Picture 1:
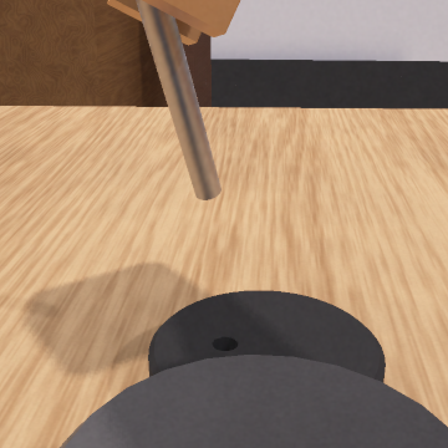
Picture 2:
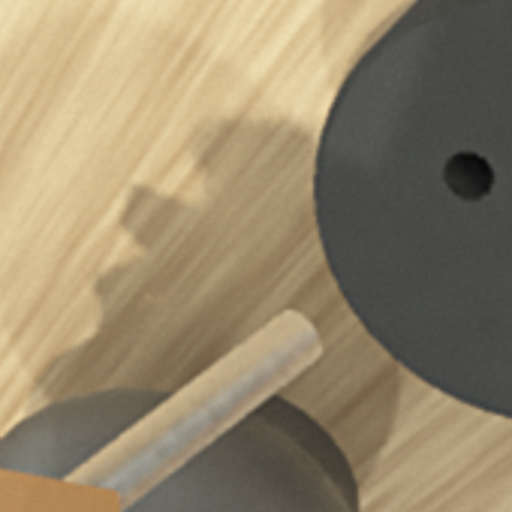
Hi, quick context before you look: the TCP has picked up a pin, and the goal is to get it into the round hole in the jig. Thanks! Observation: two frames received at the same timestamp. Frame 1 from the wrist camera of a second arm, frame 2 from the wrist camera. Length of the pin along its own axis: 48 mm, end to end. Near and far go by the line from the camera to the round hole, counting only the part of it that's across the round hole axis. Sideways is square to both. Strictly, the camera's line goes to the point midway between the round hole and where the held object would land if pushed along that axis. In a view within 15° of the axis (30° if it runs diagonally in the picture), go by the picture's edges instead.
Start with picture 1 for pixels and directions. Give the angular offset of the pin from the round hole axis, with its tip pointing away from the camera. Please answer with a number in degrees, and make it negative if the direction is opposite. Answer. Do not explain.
18
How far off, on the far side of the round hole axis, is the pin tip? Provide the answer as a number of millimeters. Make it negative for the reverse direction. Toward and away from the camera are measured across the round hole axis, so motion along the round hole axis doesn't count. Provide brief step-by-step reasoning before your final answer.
Picture 1: tip at (208, 191), round hole at (225, 343)
Picture 2: tip at (300, 335), round hole at (468, 176)
Let g be the gap along the axis, d the offset away from picture 1's camera, and s the offset to the right in picture 1
s ≈ -3.0 mm
In picture 1 it looks 28.0 mm out along the axis: 0.84 g + 0.55 d + 0.01 s = 28.0
In picture 2 it looks 18.6 mm out along the axis: 0.53 g - 0.85 d + 0.01 s = 18.6
Solving: g = 33.9 mm, d = -0.8 mm
=> -0.8
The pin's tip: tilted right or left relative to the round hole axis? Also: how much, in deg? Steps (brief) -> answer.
Tip at (208, 191)
30 mm back along its center line: (166, 46)
If it were straight, that would be at (206, 25)
The difference has a component of 37.7 px left
At about 6.1 px/mm, that's 37.7 / 6.1 = 6.2 mm
Its tail end leans asin(6.2 / 30) = 12° that way, so its tip points right
=> right, 12 deg
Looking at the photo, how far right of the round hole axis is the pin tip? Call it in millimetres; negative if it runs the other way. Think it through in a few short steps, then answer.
Tip at (208, 191), round hole at (225, 343)
Gap along the axis ≈ 34.1 mm
Pushed straight in, it lands at (210, 345)
Its miss has a component of 14.6 px left
Scale that way ≈ 4.8 px/mm
Offset = 14.6 / 4.8 = 3.0 mm
=> -3.0
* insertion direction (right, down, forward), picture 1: [0.02, 0.92, 0.39]
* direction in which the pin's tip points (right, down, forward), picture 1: [0.23, 0.73, 0.64]
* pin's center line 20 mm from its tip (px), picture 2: (133, 464)
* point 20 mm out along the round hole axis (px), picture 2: (393, 272)
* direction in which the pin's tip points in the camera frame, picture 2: [0.74, -0.59, 0.31]
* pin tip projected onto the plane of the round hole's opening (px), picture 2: (439, 164)
